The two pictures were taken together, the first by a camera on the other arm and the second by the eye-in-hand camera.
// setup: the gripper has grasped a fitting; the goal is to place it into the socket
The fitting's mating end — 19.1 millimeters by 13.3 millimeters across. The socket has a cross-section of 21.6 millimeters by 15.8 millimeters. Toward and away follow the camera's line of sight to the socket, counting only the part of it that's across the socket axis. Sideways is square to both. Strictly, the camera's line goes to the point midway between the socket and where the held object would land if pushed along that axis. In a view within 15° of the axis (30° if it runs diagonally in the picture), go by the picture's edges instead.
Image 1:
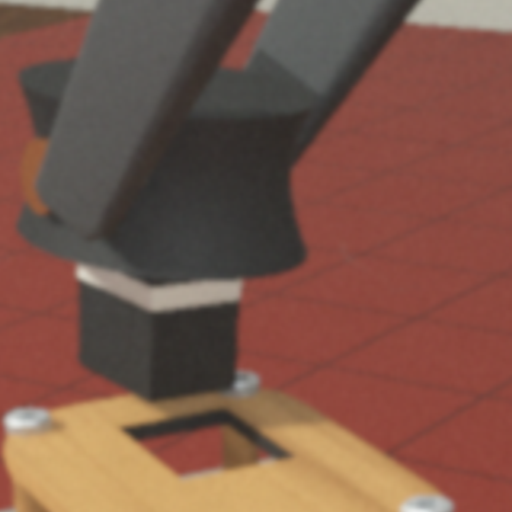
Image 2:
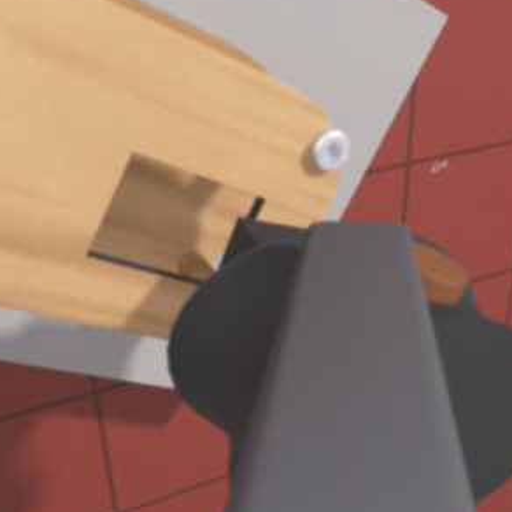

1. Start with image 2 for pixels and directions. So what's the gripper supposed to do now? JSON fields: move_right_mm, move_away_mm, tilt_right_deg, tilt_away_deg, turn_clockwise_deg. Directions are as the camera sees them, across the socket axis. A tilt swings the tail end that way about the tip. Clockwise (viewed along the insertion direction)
{"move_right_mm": -7.1, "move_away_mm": -12.8, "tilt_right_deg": 4, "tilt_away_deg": -2, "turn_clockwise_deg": 8}
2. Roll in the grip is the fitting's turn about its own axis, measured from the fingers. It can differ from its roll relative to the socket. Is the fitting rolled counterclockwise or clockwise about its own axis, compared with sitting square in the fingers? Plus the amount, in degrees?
clockwise, 26°
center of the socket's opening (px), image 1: [204, 441]
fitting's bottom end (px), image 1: [155, 378]
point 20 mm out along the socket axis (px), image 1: [199, 292]
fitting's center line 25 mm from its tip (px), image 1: [160, 195]
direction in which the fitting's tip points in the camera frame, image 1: [-0.04, 0.95, 0.30]
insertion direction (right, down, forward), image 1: [0.03, 0.95, 0.32]
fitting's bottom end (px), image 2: [277, 263]
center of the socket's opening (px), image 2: [179, 226]
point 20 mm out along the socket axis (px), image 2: [237, 297]
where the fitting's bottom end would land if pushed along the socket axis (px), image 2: [264, 249]
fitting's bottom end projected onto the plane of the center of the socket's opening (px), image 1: [157, 409]
